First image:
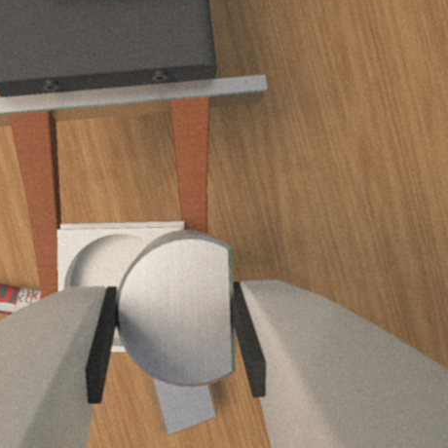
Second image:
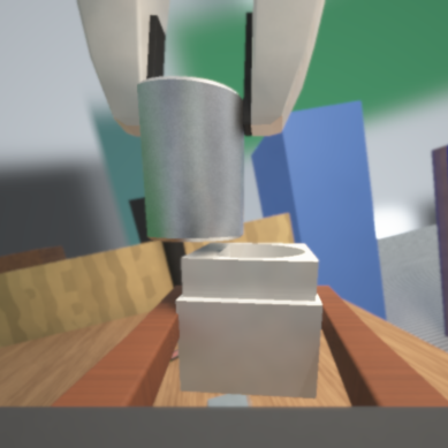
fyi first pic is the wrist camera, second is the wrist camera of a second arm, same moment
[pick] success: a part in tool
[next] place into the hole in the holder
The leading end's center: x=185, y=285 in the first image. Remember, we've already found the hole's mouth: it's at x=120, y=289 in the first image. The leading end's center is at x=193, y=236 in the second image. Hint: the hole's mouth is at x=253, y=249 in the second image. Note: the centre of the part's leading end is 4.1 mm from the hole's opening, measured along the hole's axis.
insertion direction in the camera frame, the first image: [-0.02, 0.02, 1.00]
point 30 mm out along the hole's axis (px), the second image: x=254, y=147
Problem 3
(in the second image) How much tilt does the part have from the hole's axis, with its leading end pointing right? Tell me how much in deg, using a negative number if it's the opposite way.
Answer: 0
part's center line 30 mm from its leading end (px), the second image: x=189, y=131
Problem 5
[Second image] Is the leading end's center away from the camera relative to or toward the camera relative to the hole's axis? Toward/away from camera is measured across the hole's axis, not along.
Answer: away
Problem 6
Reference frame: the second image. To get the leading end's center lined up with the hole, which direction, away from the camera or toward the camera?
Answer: toward
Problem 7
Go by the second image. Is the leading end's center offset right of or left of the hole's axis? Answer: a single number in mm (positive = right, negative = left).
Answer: -19
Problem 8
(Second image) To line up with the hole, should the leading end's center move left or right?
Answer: right
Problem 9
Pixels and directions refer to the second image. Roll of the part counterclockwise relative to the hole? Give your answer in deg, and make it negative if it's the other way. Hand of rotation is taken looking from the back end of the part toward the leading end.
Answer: 1
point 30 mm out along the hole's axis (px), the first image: x=107, y=309
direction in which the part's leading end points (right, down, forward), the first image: [-0.02, 0.02, 1.00]
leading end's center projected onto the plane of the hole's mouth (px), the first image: x=185, y=283
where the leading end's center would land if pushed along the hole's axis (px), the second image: x=193, y=249
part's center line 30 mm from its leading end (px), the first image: x=189, y=304
